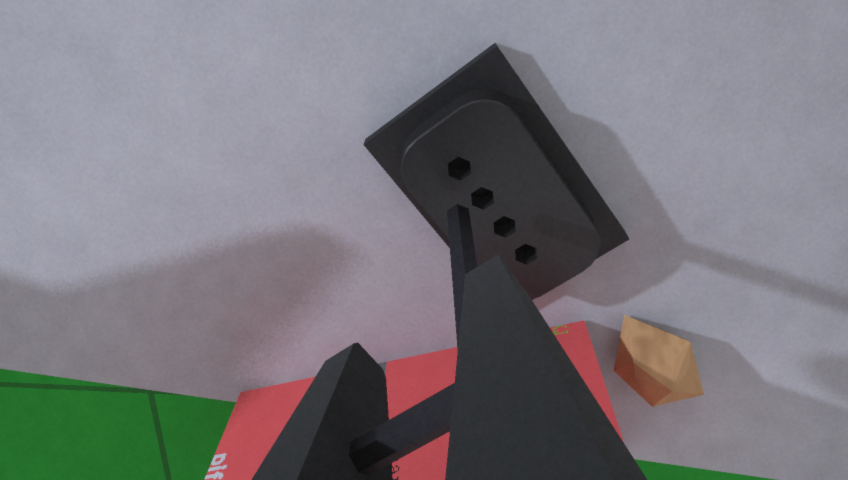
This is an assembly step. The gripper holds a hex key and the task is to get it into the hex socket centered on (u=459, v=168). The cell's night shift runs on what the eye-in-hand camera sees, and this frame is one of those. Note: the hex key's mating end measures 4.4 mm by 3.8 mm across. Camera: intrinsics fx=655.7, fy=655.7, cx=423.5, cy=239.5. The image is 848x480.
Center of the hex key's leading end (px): (458, 214)
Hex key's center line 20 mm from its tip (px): (464, 270)
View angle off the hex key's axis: 25°
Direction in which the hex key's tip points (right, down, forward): [0.00, -0.45, 0.89]
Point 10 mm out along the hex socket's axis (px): (460, 190)
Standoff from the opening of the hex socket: 8.3 mm
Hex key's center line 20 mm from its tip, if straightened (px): (460, 272)
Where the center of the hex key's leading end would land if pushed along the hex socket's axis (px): (457, 195)
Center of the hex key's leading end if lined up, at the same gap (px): (460, 186)

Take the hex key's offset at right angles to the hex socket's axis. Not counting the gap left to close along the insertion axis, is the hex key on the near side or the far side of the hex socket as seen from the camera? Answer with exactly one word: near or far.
far

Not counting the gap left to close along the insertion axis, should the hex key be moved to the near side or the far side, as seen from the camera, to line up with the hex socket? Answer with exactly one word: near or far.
near

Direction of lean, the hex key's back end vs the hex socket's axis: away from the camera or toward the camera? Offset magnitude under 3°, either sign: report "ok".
ok
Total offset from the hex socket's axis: 5.4 mm
